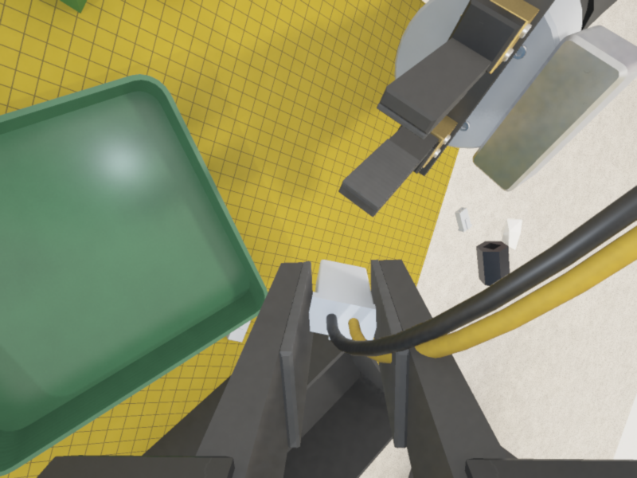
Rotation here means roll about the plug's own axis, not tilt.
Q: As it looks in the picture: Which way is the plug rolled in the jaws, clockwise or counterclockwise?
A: Clockwise
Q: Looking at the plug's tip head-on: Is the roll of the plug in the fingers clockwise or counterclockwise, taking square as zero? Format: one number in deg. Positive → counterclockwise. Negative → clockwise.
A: 14
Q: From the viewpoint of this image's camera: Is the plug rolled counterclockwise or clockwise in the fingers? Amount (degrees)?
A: 14° clockwise
